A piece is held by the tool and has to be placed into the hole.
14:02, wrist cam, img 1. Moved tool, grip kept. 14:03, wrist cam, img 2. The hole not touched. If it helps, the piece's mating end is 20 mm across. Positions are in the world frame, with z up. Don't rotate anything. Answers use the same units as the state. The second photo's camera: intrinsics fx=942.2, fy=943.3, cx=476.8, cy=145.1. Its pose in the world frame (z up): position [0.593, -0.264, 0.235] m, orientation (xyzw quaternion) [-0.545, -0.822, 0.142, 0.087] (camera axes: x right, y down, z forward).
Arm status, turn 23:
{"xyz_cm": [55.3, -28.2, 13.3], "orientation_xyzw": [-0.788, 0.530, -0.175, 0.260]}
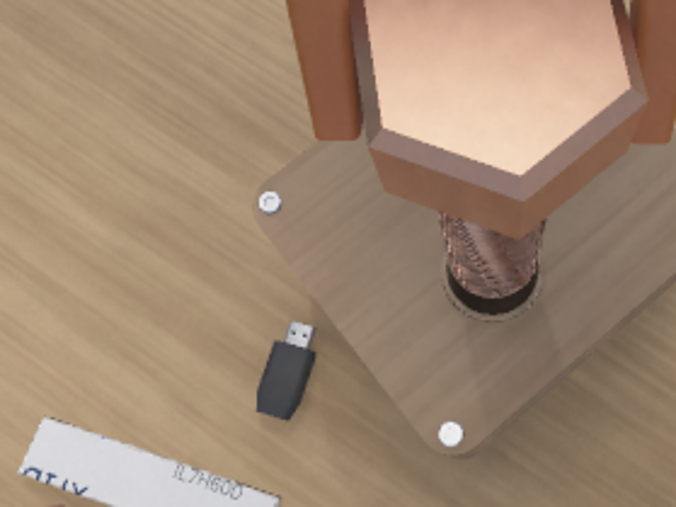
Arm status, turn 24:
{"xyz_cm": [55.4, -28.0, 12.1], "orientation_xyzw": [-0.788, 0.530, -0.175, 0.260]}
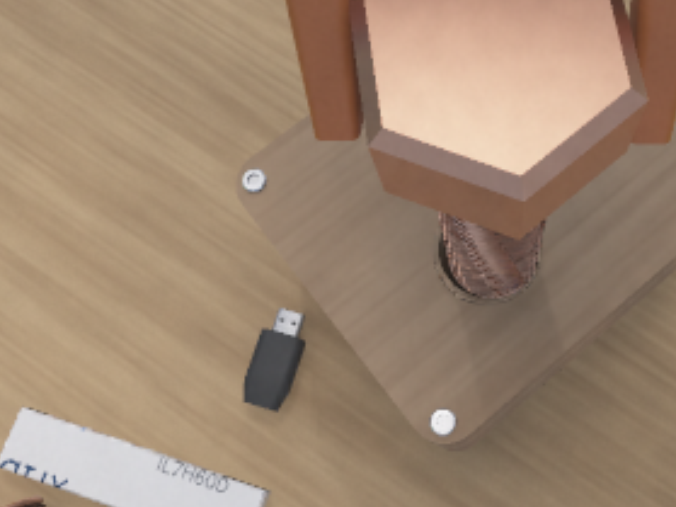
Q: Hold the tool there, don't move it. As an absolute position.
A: [55.4, -28.0, 12.1]
